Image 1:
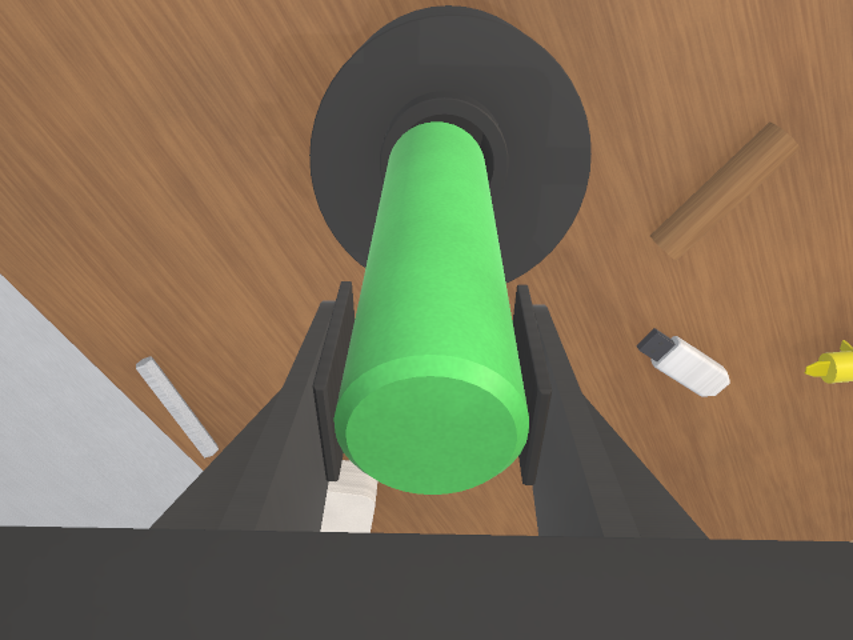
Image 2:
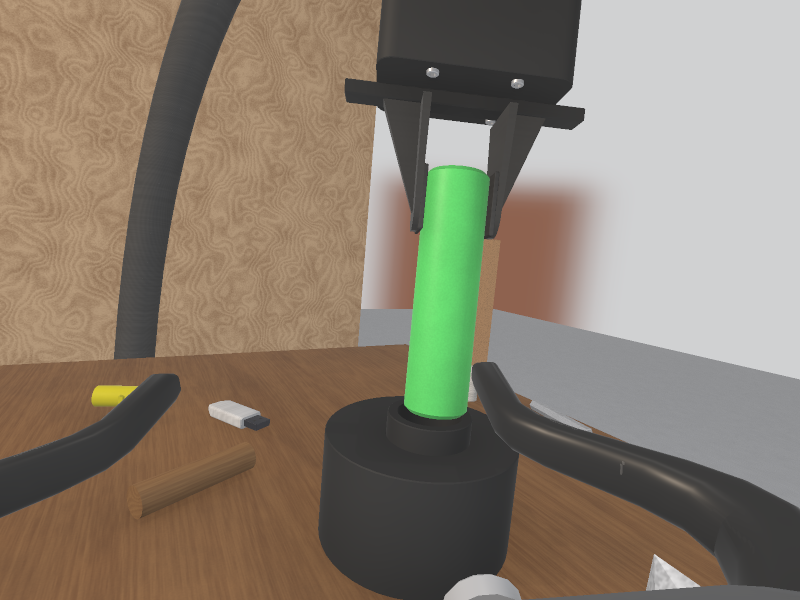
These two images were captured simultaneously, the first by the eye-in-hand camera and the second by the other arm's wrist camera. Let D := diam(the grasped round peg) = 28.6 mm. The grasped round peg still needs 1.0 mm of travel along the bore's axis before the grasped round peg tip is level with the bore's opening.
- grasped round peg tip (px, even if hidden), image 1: (436, 169)
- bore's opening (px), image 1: (444, 166)
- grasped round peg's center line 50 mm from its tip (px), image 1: (435, 250)
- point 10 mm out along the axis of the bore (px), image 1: (444, 176)
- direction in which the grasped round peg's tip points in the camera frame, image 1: [0.01, -0.59, 0.81]
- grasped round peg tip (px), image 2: (434, 410)
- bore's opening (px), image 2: (429, 412)
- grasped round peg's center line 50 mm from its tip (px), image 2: (445, 300)
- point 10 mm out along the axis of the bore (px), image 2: (432, 391)
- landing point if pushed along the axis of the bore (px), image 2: (434, 412)
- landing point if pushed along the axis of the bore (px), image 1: (436, 168)
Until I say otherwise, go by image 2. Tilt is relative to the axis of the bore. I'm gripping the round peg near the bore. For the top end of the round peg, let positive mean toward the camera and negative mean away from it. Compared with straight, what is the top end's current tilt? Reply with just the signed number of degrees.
-4
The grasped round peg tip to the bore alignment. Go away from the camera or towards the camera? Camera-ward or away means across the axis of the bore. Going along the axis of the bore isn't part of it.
towards
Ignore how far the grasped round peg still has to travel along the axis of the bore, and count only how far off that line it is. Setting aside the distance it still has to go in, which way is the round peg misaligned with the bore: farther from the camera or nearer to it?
Farther
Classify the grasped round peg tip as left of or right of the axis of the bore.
right
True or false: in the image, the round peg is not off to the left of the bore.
True
